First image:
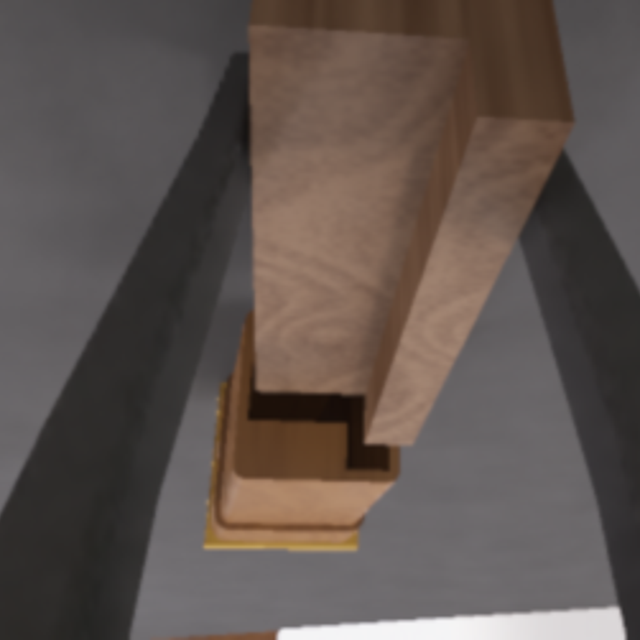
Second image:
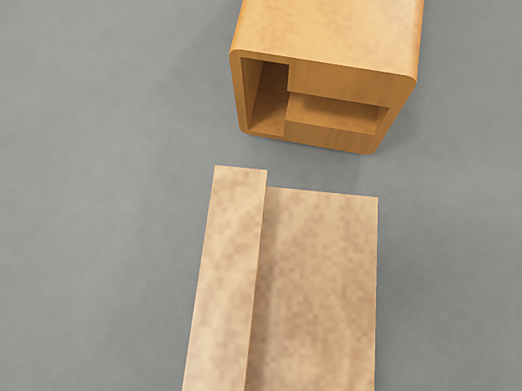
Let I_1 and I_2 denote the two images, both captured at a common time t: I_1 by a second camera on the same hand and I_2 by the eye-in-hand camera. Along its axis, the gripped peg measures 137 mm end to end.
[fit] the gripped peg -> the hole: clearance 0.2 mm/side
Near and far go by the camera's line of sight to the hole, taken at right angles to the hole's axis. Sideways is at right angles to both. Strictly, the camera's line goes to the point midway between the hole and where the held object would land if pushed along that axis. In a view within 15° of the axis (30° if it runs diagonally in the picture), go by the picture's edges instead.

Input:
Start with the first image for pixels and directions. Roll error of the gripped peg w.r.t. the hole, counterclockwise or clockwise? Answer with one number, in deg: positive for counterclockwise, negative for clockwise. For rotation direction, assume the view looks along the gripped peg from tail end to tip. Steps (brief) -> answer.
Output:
Across its tip, its midline runs from [259, 358] to [410, 363]
Matched to the hole, that would run from [259, 359] to [410, 362]
So it's rolled about 1° clockwise
Answer: -1
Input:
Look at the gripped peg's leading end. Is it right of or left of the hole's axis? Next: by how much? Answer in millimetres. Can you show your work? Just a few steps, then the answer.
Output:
Tip at [335, 361], hole at [319, 391]
Gap along the axis ≈ 25.8 mm
Pushed straight in, it lands at [320, 391]
Its miss has a component of 0.5 px right
Scale that way ≈ 3.71 px/mm
Offset = 0.5 / 3.71 = 0.1 mm
Answer: Right, 0.1 mm
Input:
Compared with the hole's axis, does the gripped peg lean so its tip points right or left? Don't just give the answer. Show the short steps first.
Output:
Tip at [335, 361]
50 mm back along its center line: [351, 277]
If it were straight, that would be at [373, 281]
The difference has a component of 21.8 px left
At about 4.94 px/mm, that's 21.8 / 4.94 = 4.4 mm
Its tail end leans asin(4.4 / 50) = 5° that way, so its tip points right
Answer: Right
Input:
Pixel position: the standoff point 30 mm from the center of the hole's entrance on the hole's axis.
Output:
[337, 355]
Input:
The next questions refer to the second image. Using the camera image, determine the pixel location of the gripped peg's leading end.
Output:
[296, 198]
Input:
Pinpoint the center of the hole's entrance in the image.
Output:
[312, 110]
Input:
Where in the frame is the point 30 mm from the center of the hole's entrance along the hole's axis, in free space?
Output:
[293, 214]
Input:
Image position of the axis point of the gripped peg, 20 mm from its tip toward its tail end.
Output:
[289, 277]
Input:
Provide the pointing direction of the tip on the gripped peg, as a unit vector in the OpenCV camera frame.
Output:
[0.10, -0.95, 0.30]
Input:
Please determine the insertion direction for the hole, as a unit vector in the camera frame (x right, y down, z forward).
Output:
[0.19, -0.93, 0.30]
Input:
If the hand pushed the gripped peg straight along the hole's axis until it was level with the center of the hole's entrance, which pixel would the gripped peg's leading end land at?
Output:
[311, 110]
